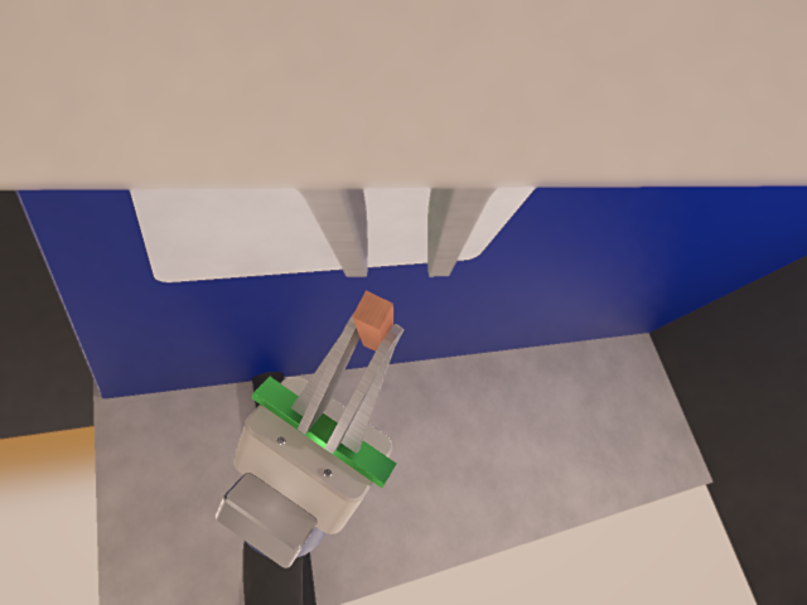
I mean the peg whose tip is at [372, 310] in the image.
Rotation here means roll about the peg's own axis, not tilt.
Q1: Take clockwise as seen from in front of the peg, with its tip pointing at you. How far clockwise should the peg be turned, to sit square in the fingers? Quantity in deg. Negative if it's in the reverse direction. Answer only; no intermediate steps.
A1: 7
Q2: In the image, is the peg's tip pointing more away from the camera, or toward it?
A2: Toward
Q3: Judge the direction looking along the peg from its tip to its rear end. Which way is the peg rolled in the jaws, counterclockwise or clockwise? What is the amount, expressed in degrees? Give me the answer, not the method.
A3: 7 degrees counterclockwise
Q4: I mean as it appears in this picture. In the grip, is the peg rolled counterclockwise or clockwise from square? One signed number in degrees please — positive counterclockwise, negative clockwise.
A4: 7
